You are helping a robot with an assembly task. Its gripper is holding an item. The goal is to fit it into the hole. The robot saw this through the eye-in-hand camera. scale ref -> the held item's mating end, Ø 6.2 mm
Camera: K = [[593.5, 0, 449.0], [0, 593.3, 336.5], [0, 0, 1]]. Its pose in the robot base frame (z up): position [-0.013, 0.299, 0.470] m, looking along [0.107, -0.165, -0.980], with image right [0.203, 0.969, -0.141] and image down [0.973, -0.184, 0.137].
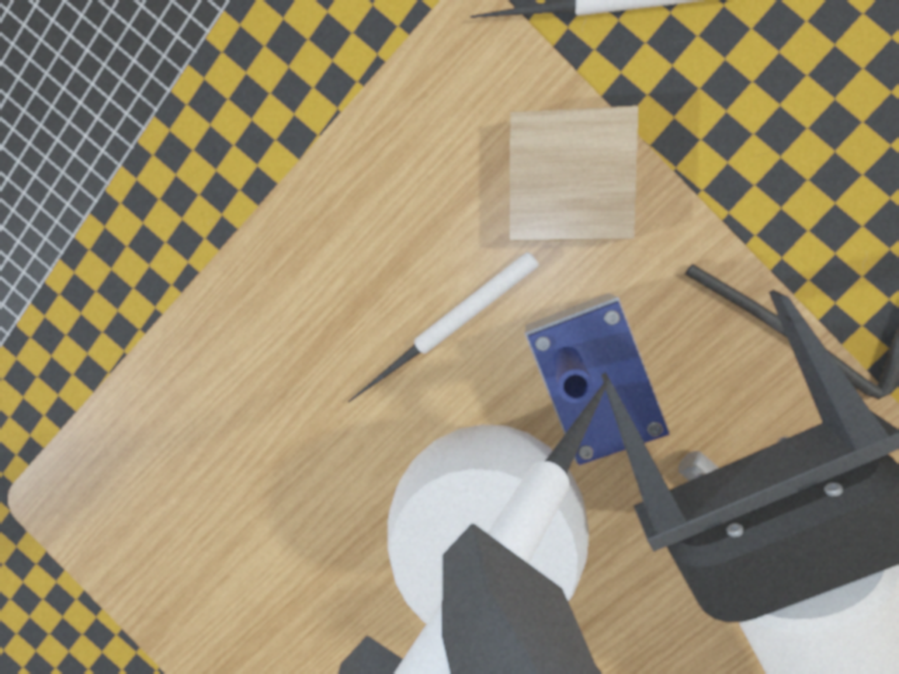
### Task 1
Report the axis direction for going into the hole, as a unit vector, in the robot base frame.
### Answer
[0.00, 0.00, -1.00]
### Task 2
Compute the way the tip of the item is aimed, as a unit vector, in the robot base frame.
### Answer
[-0.16, 0.38, -0.91]
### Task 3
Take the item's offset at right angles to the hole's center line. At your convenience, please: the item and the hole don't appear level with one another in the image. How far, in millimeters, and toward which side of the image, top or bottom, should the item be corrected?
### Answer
Toward the bottom, 10.2 mm
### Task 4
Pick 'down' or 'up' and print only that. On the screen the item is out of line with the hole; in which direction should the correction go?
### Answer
down
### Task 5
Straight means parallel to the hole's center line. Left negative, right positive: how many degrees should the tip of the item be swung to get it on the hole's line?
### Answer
-20°
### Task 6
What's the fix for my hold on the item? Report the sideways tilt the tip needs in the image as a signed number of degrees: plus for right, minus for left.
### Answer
-20°
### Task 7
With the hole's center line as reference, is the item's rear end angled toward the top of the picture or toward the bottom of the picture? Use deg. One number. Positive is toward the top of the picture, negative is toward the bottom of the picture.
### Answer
-13
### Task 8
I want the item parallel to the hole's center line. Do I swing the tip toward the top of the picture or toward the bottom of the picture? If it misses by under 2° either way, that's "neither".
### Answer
Down
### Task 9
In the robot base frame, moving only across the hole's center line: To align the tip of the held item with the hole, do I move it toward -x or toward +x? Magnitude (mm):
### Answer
8.8 mm +x
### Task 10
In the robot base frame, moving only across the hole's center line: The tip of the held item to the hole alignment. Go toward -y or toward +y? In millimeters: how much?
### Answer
7.6 mm -y
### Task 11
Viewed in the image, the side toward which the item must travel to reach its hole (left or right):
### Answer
Left
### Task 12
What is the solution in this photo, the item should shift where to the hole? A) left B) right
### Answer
A
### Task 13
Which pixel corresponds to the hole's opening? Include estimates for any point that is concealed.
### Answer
[575, 386]
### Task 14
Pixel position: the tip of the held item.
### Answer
[605, 383]
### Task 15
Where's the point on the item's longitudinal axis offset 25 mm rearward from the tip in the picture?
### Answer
[581, 423]
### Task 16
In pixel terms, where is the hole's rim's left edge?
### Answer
[562, 386]
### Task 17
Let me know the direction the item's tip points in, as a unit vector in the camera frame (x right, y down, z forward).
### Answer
[0.46, -0.35, 0.82]
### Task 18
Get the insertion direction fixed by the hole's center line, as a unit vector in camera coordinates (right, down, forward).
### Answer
[0.14, -0.14, 0.98]
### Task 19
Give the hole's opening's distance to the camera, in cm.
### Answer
22.3 cm
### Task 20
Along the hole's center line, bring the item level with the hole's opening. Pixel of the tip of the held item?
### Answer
[592, 359]
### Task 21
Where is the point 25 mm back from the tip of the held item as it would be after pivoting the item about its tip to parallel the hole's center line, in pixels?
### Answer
[616, 404]
